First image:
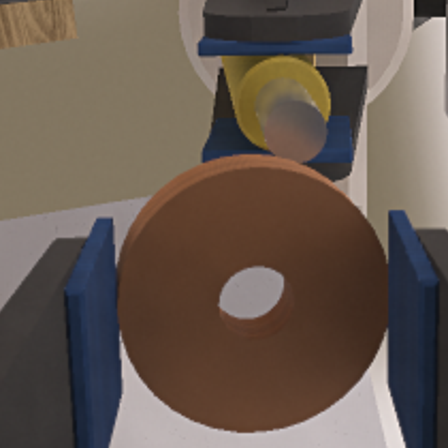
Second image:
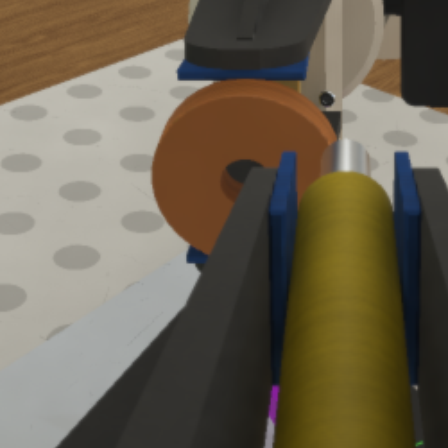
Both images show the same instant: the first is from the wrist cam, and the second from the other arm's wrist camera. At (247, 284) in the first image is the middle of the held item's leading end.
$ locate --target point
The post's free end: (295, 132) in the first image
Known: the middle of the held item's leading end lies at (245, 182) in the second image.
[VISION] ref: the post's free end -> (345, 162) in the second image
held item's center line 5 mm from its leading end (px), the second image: (248, 170)
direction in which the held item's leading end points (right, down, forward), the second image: [0.00, 0.44, -0.90]
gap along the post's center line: 9 mm
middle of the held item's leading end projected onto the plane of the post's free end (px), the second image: (241, 201)
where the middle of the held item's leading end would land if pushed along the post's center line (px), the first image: (244, 265)
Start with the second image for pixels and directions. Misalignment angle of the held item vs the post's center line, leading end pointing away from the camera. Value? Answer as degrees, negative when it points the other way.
5
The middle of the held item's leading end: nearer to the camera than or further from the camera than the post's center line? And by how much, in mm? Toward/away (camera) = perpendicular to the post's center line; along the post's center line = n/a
further, 10 mm
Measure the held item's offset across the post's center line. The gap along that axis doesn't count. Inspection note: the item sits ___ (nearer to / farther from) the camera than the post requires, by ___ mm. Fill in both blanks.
Farther from, 10 mm
